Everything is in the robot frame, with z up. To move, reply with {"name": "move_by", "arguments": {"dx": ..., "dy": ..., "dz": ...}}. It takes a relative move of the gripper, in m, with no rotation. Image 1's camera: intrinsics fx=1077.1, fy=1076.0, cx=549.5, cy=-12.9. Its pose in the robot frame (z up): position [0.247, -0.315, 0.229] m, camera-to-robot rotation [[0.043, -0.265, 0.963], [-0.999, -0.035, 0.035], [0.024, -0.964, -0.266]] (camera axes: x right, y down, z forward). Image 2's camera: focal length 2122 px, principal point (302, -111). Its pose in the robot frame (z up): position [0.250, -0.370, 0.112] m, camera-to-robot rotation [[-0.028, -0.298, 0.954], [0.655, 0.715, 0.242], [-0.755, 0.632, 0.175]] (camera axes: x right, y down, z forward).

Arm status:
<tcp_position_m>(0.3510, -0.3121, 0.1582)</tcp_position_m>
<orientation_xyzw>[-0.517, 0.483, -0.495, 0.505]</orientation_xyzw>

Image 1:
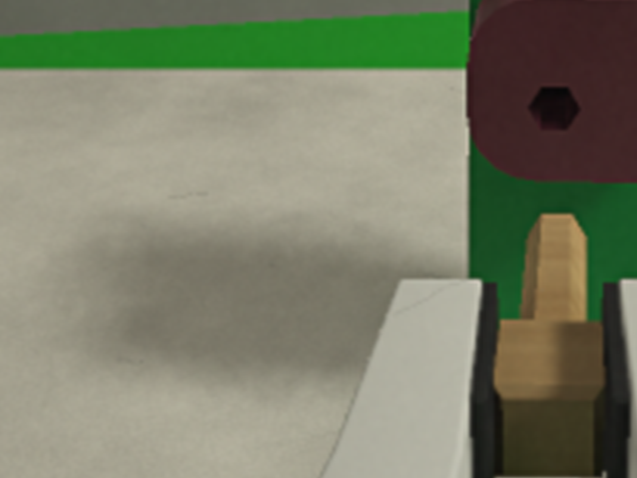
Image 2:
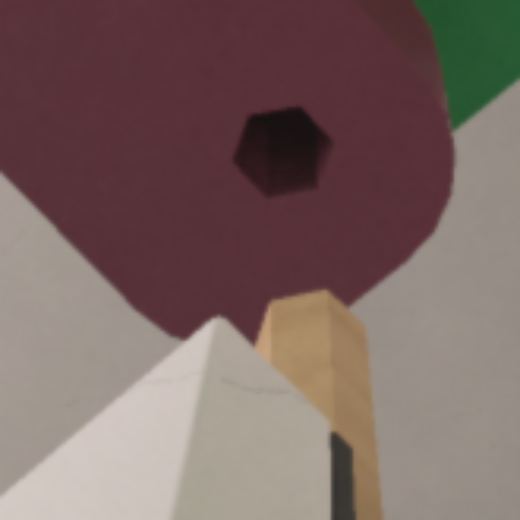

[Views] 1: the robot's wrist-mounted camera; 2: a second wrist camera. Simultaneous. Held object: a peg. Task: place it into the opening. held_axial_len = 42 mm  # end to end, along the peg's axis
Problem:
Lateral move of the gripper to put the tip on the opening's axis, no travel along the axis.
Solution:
{"name": "move_by", "arguments": {"dx": 0.0000, "dy": 0.0003, "dz": 0.0031}}
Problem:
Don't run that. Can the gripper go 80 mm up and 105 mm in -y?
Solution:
{"name": "move_by", "arguments": {"dx": 0.0000, "dy": -0.1050, "dz": 0.0800}}
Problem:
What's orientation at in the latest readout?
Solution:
[-0.517, 0.483, -0.495, 0.505]
